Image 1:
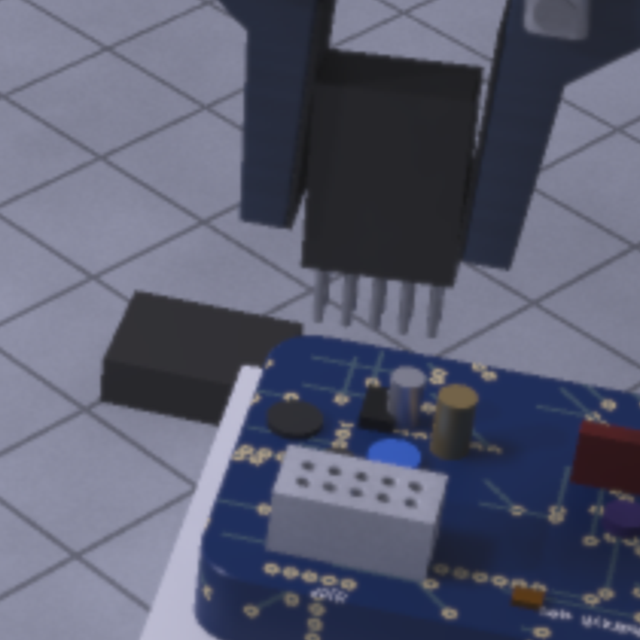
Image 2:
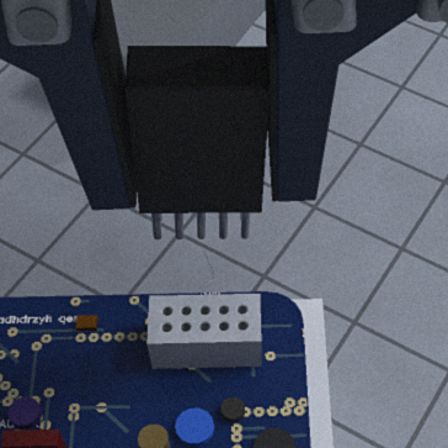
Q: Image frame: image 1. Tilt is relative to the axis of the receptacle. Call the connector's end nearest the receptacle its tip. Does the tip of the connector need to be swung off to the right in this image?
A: No.
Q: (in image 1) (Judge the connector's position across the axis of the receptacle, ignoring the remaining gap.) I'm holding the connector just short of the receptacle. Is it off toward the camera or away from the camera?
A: It's off toward the camera.
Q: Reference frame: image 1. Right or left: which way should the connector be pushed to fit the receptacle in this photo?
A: It should be pushed to the right.
